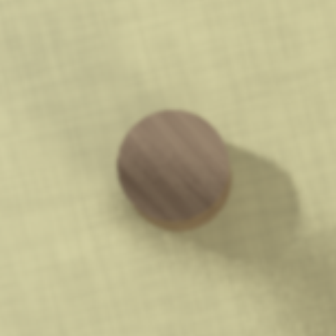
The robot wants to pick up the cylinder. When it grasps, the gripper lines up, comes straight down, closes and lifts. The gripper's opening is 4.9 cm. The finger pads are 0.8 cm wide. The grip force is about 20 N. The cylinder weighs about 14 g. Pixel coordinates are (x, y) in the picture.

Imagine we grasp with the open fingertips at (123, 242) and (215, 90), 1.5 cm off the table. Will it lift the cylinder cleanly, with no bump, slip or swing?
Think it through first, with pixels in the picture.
Way in: clear.
The fingers overlap it by 1.8 cm from their tips.
Width at the pads: 2.9 cm
Once gripped, the pads press on it head-on.
Weight: about 14 g
Center of mass: (175, 172), 0.2 cm horizontally from the middle of where it's gripped
The pads can hold that.
Answer: Yes
